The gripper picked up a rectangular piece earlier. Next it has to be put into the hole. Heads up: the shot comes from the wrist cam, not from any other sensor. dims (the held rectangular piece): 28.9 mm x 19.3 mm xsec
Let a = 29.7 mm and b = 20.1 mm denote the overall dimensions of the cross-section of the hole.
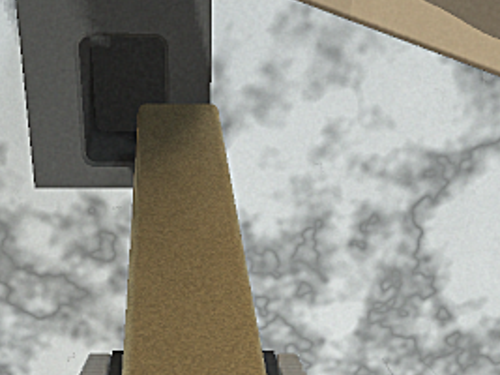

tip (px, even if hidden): (178, 160)
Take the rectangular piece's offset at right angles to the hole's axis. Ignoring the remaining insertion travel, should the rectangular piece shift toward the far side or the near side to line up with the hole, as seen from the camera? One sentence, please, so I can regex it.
It should shift toward the near side.
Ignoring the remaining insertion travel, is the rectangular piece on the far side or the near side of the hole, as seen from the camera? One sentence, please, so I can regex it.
It is on the far side.
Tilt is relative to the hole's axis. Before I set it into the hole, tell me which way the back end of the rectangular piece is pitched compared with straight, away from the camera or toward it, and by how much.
Away from the camera by 4°
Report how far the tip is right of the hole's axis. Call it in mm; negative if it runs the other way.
15.0
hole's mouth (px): (123, 102)
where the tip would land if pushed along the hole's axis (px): (178, 159)
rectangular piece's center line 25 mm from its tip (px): (181, 202)
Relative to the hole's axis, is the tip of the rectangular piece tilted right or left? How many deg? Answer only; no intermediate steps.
2° left
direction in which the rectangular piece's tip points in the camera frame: [-0.06, -0.57, 0.82]
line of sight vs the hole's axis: 14°
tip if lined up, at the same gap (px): (123, 104)
